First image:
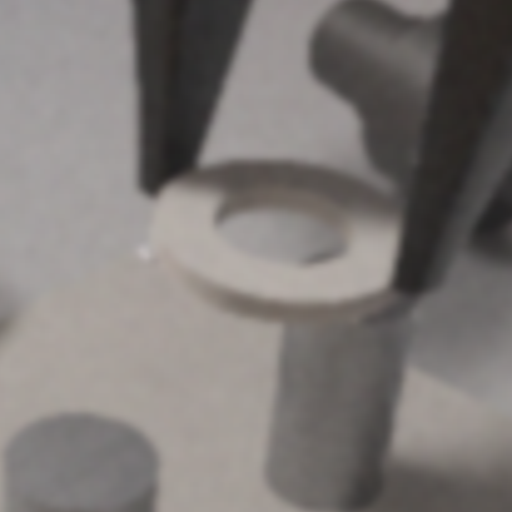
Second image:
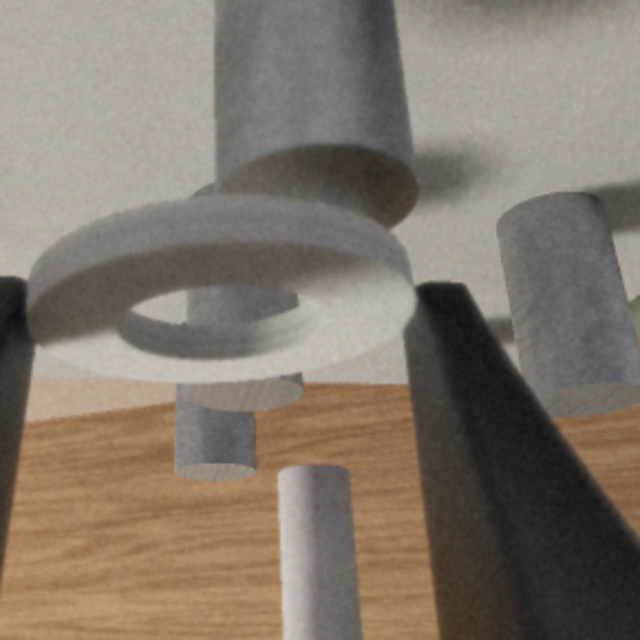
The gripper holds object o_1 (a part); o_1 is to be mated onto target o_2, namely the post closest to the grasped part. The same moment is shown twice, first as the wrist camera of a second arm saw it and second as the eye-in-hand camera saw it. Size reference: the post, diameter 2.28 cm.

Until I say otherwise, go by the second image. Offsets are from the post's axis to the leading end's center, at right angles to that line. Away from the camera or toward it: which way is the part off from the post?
away

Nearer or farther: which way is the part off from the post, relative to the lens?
Farther
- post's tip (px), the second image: [315, 204]
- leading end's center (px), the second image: [219, 289]
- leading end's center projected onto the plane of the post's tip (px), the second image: [219, 240]
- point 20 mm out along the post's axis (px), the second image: [327, 371]
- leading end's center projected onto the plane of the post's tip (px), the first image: [277, 282]
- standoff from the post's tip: 6.7 mm

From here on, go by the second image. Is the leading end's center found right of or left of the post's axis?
left

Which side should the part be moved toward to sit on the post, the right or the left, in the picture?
right
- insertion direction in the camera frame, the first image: [-0.05, 0.81, 0.59]

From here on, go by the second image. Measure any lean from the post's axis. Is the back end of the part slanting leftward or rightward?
It slants rightward.
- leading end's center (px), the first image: [281, 249]

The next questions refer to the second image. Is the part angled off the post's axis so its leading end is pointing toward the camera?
yes
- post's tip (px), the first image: [355, 286]
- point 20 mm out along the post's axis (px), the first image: [372, 183]
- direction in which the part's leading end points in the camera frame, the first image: [-0.07, 0.77, 0.63]
